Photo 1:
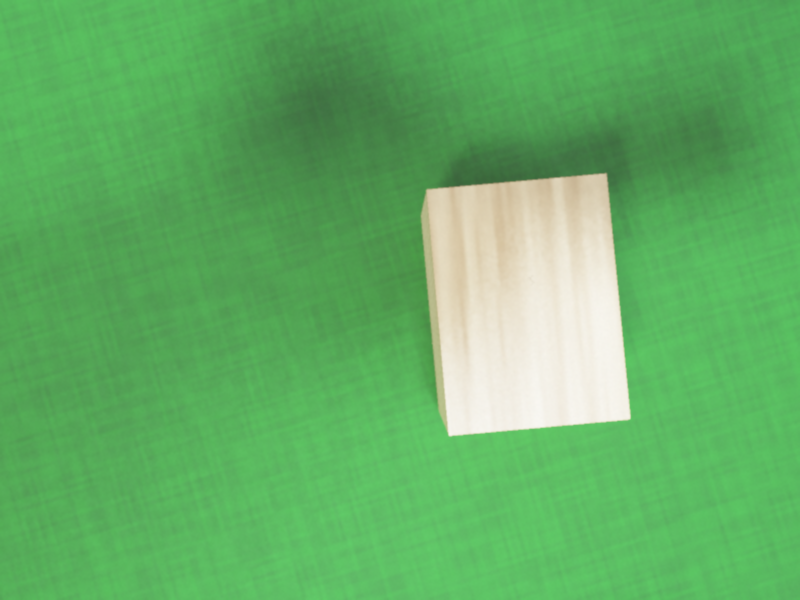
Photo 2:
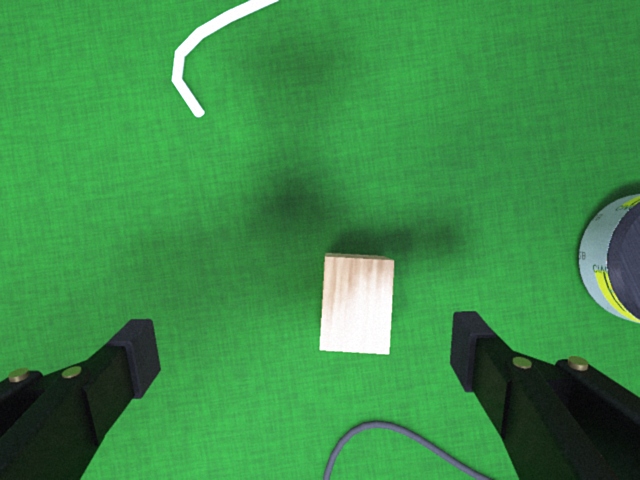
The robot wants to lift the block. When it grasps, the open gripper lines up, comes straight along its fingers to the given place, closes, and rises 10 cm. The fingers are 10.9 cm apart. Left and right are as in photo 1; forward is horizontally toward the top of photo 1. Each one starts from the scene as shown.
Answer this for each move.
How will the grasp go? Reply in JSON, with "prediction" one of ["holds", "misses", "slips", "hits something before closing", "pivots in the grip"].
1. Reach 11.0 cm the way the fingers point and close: {"prediction": "holds"}
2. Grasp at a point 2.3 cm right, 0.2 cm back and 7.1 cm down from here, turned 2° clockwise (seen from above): {"prediction": "misses"}
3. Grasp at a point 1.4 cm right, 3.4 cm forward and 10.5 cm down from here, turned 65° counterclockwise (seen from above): {"prediction": "hits something before closing"}
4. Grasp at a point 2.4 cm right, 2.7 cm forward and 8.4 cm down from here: {"prediction": "holds"}
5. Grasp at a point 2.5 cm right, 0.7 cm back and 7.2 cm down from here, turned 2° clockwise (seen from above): {"prediction": "misses"}
